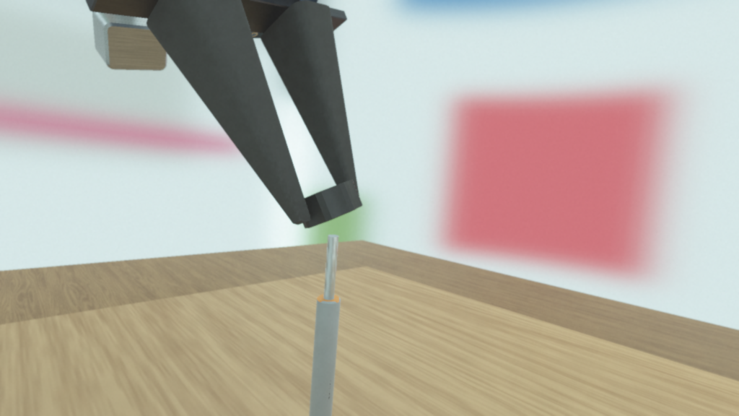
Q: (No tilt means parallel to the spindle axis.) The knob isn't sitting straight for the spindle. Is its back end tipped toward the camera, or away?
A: Away

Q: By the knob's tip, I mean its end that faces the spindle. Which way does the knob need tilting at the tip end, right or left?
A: Left
